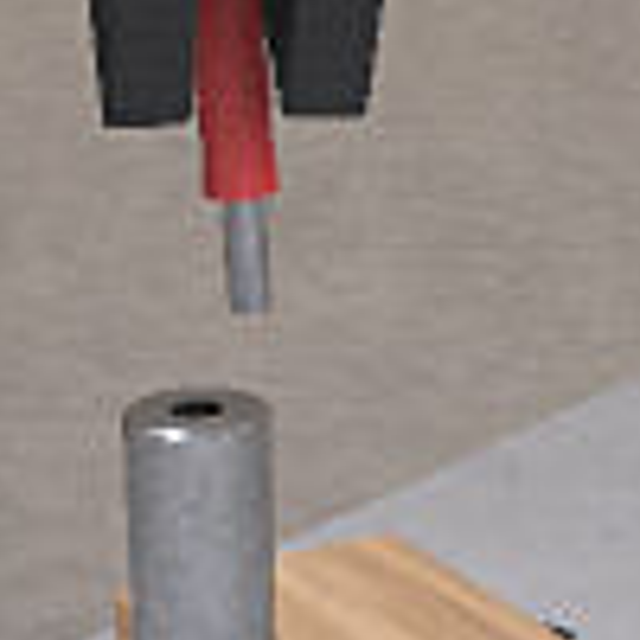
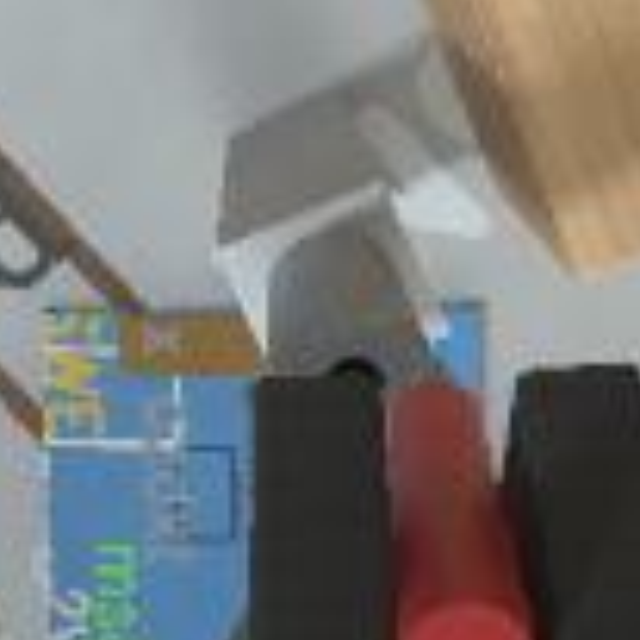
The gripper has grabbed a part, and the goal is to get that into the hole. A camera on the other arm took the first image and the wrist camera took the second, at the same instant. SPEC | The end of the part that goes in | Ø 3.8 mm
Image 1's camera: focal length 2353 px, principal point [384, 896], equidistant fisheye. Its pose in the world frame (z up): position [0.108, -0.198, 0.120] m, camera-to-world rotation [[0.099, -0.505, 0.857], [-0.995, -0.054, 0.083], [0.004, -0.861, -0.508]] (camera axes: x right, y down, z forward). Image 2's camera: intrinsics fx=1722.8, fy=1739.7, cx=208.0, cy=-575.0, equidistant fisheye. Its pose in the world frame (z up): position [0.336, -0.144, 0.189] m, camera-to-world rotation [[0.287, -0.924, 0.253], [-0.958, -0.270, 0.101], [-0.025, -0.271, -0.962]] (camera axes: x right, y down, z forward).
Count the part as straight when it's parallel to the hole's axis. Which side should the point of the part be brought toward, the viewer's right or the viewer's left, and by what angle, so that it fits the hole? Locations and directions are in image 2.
The viewer's left, 4°

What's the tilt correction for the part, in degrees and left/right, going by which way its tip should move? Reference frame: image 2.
4° left

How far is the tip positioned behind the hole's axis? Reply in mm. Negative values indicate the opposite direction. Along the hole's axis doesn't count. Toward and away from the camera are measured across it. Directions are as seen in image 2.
-0.5
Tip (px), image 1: [251, 308]
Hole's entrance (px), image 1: [197, 409]
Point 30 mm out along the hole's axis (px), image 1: [189, 72]
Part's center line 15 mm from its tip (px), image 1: [237, 142]
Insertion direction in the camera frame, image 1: [0.00, 0.86, 0.51]
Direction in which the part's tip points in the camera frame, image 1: [0.06, 0.86, 0.51]
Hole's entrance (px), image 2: [353, 384]
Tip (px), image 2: [431, 386]
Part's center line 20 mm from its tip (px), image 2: [441, 469]
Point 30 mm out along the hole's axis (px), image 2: [381, 511]
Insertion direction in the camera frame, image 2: [0.02, 0.27, 0.96]
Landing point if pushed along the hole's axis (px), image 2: [420, 358]
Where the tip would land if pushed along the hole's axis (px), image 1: [253, 398]

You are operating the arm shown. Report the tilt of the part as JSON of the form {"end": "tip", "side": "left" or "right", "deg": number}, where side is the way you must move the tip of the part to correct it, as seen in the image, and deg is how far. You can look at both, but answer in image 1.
{"end": "tip", "side": "left", "deg": 4}

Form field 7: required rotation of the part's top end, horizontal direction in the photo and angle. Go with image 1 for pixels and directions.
Right, 4°

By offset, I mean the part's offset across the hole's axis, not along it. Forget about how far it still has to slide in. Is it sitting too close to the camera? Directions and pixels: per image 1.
No
